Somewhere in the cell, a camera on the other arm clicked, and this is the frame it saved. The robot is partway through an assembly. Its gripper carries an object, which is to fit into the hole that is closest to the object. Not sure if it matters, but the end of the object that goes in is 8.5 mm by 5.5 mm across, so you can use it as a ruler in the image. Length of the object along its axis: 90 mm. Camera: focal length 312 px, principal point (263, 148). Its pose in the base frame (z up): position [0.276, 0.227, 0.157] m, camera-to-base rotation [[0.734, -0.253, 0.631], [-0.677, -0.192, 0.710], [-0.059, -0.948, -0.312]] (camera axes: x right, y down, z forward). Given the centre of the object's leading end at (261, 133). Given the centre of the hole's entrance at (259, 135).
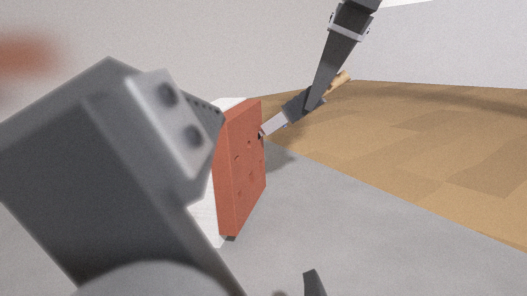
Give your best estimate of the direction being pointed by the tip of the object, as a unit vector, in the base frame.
[-0.49, 0.68, -0.55]

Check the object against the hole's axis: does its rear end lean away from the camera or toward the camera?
toward

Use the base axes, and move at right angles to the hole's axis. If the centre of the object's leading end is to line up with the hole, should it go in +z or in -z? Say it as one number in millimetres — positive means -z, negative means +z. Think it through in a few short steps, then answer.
Move down in the image ≈ 2.1 mm, along [-0.24, -0.15, -0.96]
Move away from the camera ≈ 0.5 mm, along [0.81, 0.51, -0.28]
z: 2.1 × -0.96 + 0.5 × -0.28 = -2.2 mm
Answer: 2.2

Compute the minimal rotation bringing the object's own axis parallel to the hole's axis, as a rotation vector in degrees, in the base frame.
[28, 18, -3]

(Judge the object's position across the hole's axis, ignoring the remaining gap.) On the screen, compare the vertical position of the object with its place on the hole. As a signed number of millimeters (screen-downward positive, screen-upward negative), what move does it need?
+2.1 mm

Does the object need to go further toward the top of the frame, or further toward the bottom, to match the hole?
Further toward the bottom

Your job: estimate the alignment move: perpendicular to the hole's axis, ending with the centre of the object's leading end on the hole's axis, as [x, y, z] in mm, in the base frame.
[-0.1, -0.1, -2.2]
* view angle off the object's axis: 71°
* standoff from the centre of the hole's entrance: 1.9 mm
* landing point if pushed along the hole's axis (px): (259, 133)
